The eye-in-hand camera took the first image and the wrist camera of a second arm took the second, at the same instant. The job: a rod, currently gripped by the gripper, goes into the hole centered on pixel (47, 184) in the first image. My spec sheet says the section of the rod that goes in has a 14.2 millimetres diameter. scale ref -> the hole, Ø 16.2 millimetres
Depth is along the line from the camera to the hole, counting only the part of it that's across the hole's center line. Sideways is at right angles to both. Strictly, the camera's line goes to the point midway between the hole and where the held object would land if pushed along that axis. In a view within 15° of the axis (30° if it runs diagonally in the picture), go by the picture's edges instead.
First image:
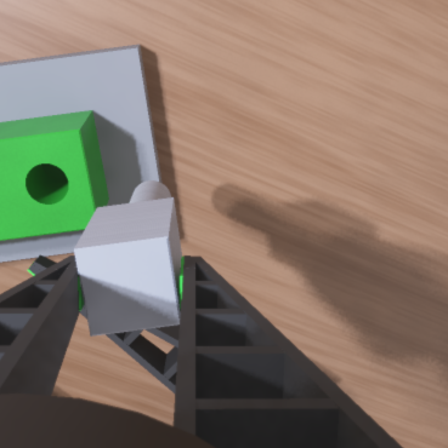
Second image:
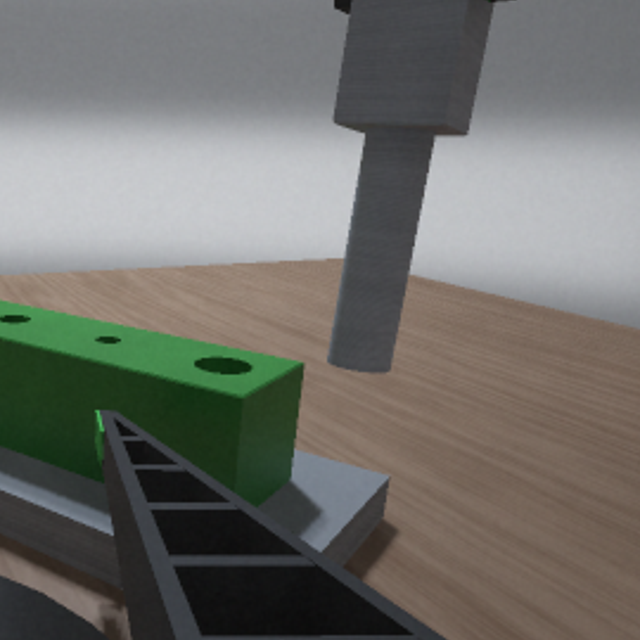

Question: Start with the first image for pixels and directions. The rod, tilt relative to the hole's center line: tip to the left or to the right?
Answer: Right

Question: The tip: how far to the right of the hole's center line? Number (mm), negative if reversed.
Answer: 37.5

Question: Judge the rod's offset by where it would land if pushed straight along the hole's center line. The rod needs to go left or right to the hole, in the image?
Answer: Left

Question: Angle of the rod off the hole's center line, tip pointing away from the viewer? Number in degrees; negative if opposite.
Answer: 5

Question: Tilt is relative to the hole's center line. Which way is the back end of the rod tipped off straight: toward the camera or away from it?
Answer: The back end is tipped toward the camera.

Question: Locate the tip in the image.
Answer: (151, 199)

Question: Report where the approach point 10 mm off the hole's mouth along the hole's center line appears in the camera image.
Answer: (42, 192)

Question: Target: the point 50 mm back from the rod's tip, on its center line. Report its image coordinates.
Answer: (142, 235)

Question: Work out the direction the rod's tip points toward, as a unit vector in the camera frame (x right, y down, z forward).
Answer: [-0.04, -0.25, 0.97]

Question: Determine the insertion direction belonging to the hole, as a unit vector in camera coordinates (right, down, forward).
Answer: [-0.04, -0.34, 0.94]

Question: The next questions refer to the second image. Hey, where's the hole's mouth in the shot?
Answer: (223, 365)

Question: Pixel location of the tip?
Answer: (358, 365)

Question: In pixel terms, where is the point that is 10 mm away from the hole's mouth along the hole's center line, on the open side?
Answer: (226, 330)

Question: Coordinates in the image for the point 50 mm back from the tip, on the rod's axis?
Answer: (398, 144)

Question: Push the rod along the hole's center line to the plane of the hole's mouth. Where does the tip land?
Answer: (352, 405)

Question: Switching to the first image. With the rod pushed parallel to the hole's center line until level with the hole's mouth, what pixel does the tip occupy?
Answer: (153, 191)
